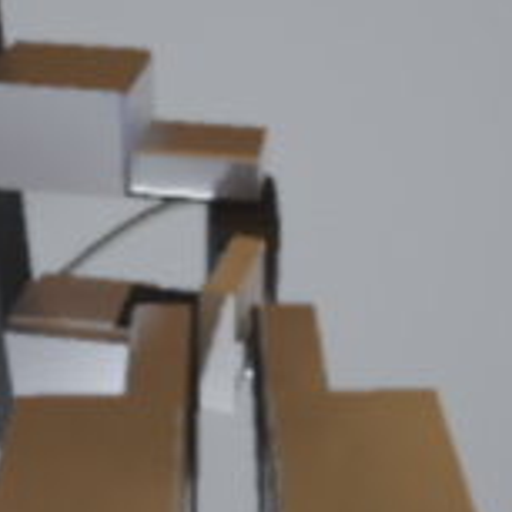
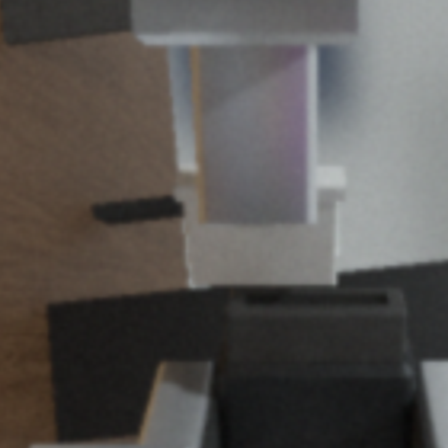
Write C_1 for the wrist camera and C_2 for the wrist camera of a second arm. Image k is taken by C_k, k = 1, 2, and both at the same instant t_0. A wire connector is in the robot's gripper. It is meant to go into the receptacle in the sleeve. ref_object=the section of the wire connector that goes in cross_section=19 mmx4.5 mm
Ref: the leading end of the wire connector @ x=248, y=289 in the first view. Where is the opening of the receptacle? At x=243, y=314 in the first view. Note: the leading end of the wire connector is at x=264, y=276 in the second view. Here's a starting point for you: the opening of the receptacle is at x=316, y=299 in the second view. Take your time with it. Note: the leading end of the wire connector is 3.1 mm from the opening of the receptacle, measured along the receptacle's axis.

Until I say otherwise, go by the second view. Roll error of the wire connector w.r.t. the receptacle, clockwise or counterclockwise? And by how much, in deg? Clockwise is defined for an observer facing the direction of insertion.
counterclockwise, 1°
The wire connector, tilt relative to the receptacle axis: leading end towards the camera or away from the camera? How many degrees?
away, 18°
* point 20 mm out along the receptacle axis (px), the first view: x=247, y=401
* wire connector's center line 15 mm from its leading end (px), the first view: x=218, y=351
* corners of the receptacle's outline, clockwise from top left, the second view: x=245, y=292, x=386, y=292, x=389, y=306, x=242, y=305
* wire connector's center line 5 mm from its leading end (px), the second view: x=263, y=246
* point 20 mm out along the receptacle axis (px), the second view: x=316, y=152
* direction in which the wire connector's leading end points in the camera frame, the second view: [-0.01, 0.79, 0.62]
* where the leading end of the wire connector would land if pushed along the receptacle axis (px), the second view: x=265, y=297
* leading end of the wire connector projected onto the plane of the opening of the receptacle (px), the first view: x=247, y=278
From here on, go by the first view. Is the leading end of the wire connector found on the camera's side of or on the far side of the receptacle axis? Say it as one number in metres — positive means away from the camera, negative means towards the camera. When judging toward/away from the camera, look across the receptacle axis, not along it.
-0.0068
